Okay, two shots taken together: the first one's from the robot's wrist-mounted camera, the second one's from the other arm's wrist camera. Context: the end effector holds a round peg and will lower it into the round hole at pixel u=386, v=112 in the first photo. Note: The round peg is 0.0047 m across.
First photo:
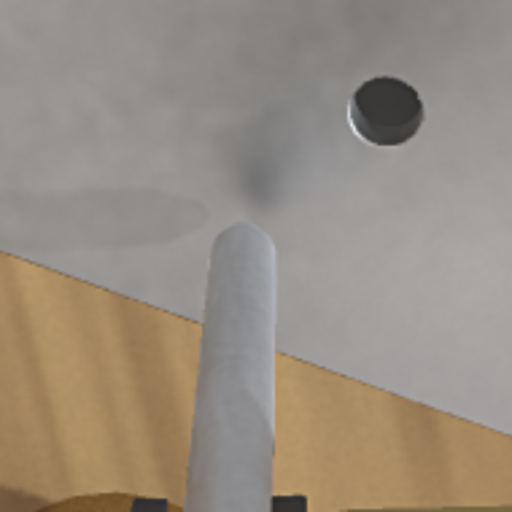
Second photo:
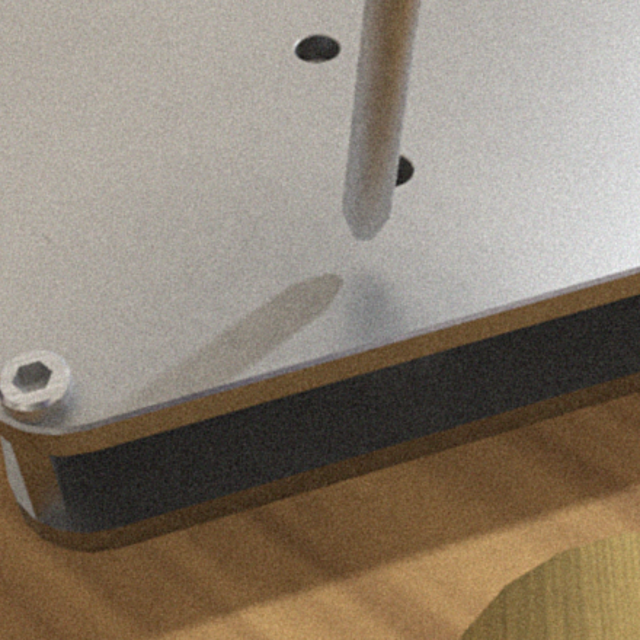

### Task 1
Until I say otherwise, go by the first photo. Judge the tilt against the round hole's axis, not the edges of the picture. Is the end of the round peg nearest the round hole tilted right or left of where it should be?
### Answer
left
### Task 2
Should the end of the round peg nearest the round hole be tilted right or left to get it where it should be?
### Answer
right
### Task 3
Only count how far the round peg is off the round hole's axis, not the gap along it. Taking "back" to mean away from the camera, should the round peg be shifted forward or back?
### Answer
forward
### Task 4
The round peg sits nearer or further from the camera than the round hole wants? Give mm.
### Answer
Further, 10.5 mm.
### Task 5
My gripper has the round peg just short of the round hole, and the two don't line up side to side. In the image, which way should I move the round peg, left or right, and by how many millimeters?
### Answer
Right, 7.9 mm
